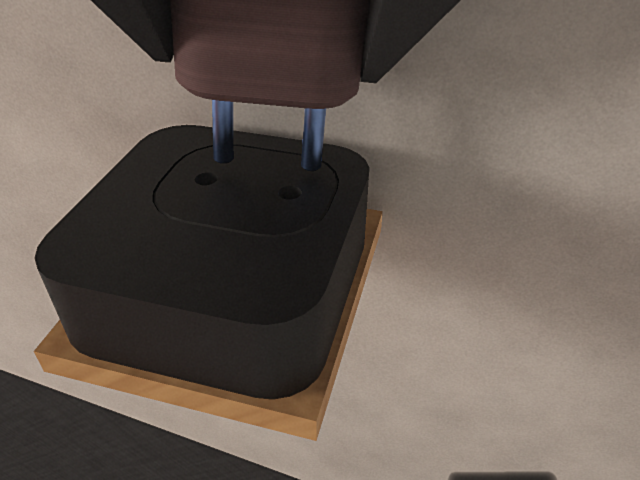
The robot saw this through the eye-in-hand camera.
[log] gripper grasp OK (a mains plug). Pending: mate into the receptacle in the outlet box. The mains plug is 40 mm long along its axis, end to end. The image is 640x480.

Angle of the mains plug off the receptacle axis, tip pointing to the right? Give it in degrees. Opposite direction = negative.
-5

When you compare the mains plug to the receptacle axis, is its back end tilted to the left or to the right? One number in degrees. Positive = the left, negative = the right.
-5

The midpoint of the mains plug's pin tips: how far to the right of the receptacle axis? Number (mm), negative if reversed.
4.7

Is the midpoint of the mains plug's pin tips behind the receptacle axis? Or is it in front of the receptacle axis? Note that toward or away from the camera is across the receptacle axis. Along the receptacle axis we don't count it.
behind

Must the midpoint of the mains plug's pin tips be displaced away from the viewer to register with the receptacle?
no

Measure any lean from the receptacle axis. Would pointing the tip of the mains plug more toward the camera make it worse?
Yes

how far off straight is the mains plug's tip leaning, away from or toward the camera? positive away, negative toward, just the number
-5°

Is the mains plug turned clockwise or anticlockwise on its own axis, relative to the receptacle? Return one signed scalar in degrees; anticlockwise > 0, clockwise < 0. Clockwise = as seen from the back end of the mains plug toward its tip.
13

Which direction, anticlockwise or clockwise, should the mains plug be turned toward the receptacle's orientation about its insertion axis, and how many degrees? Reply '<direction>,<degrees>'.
clockwise,13

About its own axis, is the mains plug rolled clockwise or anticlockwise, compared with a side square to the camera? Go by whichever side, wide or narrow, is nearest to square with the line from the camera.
clockwise

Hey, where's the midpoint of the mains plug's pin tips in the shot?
(267, 163)

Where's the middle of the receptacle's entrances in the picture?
(247, 185)

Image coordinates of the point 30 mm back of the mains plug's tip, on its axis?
(271, 20)

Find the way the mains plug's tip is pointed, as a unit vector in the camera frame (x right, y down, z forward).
[-0.08, 0.82, 0.57]

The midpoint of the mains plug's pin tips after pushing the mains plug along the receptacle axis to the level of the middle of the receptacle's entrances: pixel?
(268, 172)

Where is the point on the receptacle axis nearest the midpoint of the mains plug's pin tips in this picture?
(246, 176)
